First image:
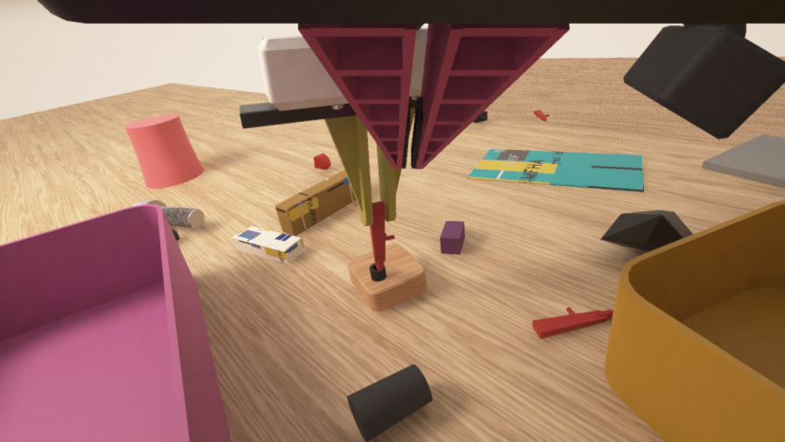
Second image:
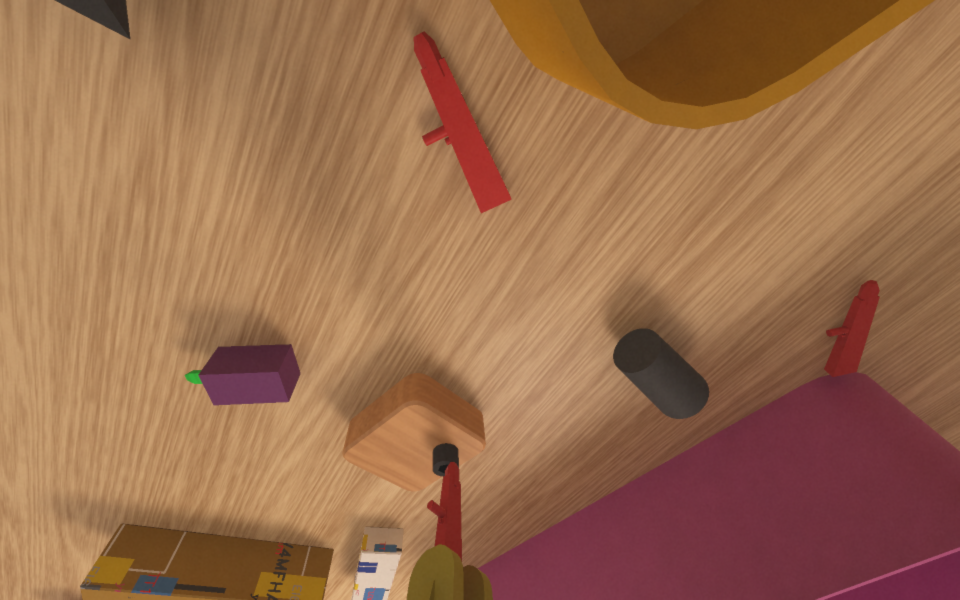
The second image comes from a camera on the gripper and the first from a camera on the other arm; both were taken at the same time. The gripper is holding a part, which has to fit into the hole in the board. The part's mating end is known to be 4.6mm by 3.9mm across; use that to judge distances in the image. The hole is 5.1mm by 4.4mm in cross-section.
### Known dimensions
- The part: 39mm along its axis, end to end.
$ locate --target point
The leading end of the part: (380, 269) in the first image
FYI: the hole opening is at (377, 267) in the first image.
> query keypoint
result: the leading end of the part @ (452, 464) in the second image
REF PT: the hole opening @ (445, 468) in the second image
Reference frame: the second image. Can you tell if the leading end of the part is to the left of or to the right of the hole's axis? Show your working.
Tip at (452, 464), hole at (445, 468)
Gap along the axis ≈ 0.3 mm
Pushed straight in, it lands at (452, 463)
Its miss has a component of 7.0 px to the right
Scale that way ≈ 3.12 px/mm
Offset = 7.0 / 3.12 = 2.2 mm
Final answer: Right
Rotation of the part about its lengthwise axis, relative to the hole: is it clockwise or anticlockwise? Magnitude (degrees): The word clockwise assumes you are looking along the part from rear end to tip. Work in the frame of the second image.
Unclear from this view: probably between 31° clockwise and 3° clockwise. I'd look again from closer, or from another side.
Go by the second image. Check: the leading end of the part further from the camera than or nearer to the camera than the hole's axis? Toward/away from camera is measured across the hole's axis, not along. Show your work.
The second image: tip at (452, 464), hole at (445, 468)
The first image: tip at (380, 269), hole at (377, 267)
Let g be the gap along the axis, d the offset away from the second image's camera, and s the offset to the right in the second image
s ≈ 2.3 mm
In the second image it looks -1.3 mm out along the axis: 0.83 g + 0.55 d - 0.01 s = -1.3
In the first image it looks 1.5 mm across the axis (right is positive): -0.9 d - 0.44 s = 1.5
Solving: g = 0.3 mm, d = -2.8 mm
Final answer: Nearer
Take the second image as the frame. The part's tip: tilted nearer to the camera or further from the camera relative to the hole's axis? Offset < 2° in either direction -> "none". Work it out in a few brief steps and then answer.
If it were straight, the part would be seen about 56° from end-on
It's seen about 52° from end-on
Its rear end leans 56 - 52 = 4° nearer to the camera, so its tip points further from the camera
Final answer: Further
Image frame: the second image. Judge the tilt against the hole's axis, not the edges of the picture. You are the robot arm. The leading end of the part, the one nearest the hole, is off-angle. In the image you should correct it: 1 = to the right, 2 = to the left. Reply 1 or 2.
2
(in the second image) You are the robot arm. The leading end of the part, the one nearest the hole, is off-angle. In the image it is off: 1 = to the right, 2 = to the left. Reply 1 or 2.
1
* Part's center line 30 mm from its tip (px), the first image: (376, 219)
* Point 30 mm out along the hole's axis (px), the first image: (368, 219)
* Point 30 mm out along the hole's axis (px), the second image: (446, 572)
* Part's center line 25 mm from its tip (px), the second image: (448, 544)
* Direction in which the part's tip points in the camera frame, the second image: [-0.01, -0.50, 0.87]
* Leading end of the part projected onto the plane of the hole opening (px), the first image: (380, 270)
